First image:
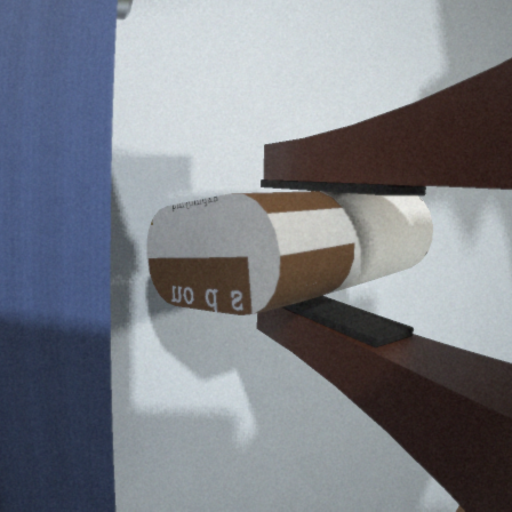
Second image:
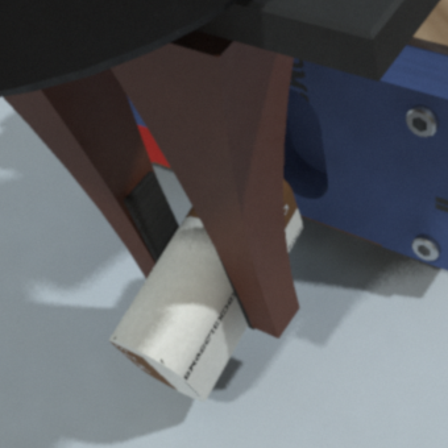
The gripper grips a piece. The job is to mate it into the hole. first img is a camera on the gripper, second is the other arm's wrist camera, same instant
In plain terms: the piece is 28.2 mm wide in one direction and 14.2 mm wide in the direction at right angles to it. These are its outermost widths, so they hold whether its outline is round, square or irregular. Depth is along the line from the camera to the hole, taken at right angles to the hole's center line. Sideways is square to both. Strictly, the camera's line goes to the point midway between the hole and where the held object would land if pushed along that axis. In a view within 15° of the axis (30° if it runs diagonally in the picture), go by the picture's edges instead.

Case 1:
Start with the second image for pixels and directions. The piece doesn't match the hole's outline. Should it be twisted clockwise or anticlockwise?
anticlockwise
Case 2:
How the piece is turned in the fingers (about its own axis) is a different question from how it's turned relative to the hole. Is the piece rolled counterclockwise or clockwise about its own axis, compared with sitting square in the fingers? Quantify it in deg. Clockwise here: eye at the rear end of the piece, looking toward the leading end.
9.9° clockwise
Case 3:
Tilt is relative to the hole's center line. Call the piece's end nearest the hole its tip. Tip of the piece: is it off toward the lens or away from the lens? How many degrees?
Toward the lens, 13.8°
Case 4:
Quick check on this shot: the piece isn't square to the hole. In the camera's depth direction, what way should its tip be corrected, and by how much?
Away from the camera, 13.8°
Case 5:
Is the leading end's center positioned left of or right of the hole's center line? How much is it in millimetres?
2 mm right
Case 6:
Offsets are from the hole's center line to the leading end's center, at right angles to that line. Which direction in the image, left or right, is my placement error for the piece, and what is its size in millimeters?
Right, 2 mm
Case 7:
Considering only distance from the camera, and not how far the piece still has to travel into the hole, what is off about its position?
It is too close to the camera
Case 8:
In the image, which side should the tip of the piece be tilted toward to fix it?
Right
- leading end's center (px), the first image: (200, 255)
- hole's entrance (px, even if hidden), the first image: (88, 281)
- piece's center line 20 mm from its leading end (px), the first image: (303, 241)
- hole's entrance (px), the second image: (293, 144)
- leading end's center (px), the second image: (264, 194)
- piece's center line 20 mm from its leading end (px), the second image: (210, 285)
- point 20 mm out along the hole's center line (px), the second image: (234, 208)
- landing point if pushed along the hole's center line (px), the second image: (305, 149)
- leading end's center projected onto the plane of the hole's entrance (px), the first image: (87, 258)
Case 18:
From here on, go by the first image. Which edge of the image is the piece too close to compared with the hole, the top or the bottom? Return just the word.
top
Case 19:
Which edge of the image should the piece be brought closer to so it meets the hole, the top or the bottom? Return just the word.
bottom
